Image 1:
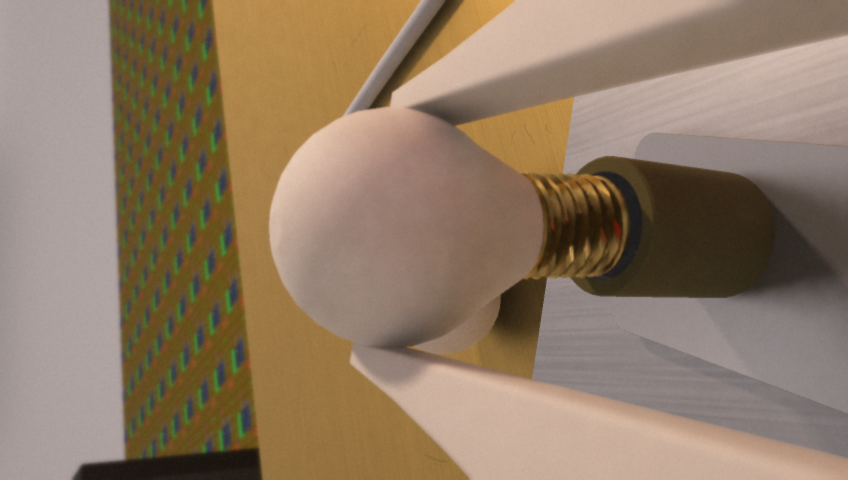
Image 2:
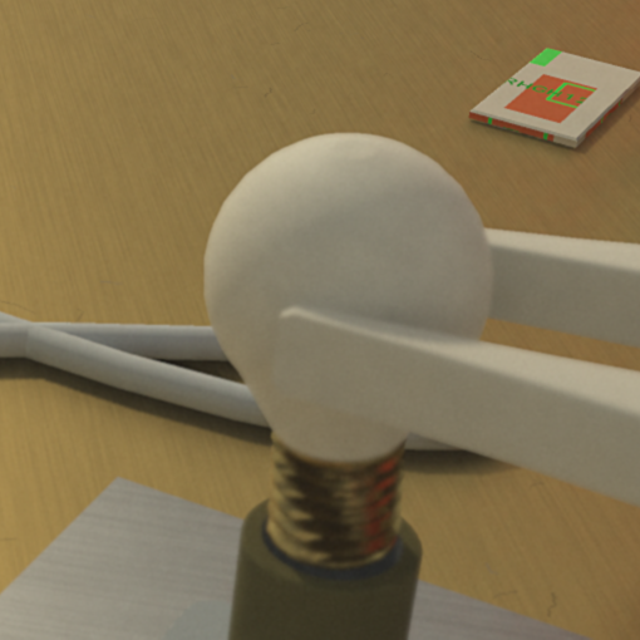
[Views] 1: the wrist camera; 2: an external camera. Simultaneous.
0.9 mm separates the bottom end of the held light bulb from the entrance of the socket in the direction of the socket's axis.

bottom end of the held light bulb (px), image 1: (597, 225)
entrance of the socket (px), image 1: (601, 226)
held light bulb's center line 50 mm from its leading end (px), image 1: (306, 228)
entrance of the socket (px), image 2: (332, 538)
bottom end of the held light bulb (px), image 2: (333, 532)
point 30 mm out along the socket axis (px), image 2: (362, 332)
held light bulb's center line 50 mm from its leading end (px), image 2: (352, 182)
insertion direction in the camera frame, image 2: [-0.10, 0.88, 0.46]
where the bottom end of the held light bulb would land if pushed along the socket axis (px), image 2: (332, 537)
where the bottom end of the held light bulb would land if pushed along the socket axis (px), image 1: (601, 225)
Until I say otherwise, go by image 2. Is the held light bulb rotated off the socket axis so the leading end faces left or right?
right
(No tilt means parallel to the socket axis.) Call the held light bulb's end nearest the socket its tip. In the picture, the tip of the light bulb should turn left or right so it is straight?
left
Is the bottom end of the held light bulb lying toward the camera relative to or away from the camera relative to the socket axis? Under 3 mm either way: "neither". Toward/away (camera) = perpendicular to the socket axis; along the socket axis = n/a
neither
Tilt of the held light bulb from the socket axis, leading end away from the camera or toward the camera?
away
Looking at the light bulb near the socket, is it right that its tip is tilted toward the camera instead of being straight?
No
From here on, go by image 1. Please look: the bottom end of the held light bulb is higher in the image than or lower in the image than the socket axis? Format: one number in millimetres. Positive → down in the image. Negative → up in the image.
-0.1
